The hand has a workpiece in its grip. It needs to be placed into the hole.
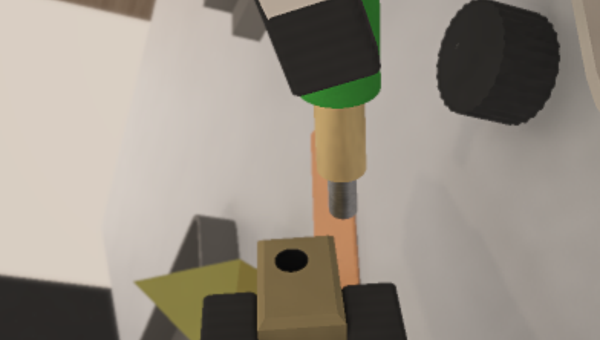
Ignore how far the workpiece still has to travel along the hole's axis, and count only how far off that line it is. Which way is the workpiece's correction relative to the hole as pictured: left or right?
Left
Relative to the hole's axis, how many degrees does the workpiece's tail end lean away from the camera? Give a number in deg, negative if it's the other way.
0
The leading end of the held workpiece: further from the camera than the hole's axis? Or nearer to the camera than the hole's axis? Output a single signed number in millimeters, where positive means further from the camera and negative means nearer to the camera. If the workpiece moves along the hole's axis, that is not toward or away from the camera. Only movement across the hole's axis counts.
6
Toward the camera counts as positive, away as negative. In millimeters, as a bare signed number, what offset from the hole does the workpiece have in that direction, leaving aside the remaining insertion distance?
-6
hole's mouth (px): (291, 260)
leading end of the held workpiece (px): (343, 210)
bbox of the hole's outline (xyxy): [275, 248, 307, 271]
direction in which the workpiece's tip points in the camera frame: [0.06, 0.91, 0.40]
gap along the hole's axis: 7 mm
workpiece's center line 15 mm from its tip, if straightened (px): (340, 150)
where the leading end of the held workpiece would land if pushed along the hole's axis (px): (344, 237)
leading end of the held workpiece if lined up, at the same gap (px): (289, 233)
